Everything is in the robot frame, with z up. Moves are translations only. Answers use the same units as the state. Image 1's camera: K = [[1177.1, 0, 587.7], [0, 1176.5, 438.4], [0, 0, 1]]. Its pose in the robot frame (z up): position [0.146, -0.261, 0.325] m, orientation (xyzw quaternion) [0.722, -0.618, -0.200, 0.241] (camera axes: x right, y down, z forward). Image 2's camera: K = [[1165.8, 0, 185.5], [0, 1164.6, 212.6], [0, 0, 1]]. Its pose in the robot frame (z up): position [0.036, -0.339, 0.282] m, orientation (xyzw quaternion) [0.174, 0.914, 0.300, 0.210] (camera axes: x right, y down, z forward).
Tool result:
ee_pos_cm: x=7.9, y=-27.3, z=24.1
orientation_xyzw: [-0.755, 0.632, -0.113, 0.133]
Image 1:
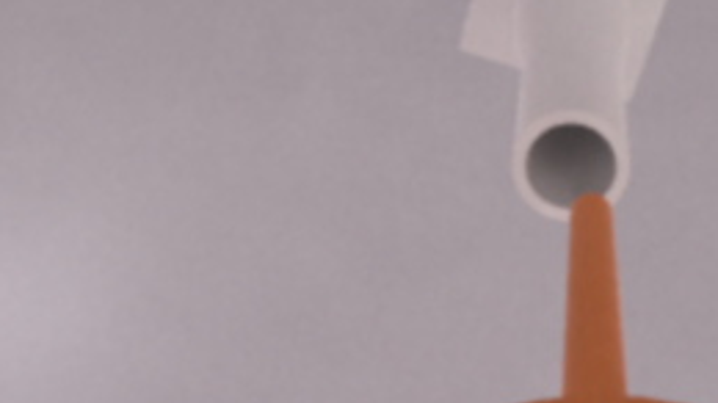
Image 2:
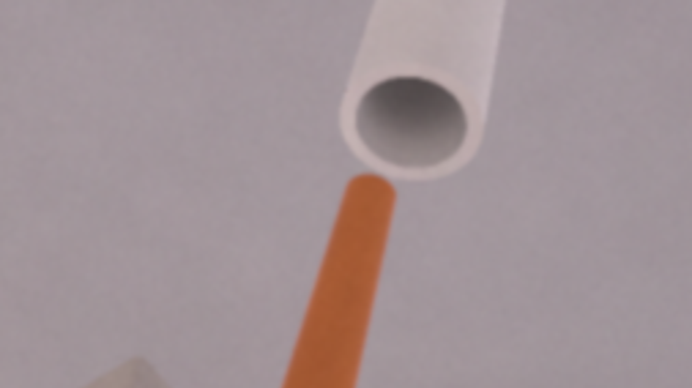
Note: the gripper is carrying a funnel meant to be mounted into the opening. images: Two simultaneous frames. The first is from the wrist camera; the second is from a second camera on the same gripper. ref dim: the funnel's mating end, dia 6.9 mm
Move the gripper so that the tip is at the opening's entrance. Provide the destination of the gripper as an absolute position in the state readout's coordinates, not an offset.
x=7.8, y=-27.1, z=22.5
